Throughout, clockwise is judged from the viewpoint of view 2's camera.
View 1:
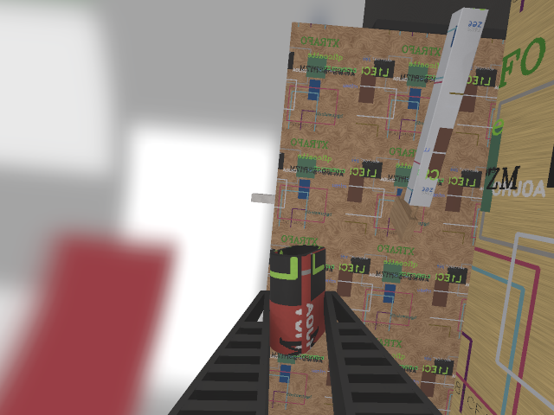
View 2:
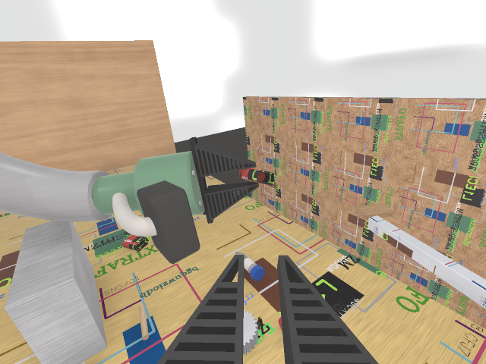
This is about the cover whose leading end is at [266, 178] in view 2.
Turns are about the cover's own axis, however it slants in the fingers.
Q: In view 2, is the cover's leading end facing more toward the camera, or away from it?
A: toward
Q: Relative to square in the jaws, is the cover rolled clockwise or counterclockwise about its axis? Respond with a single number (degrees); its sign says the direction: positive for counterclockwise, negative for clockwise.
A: -27
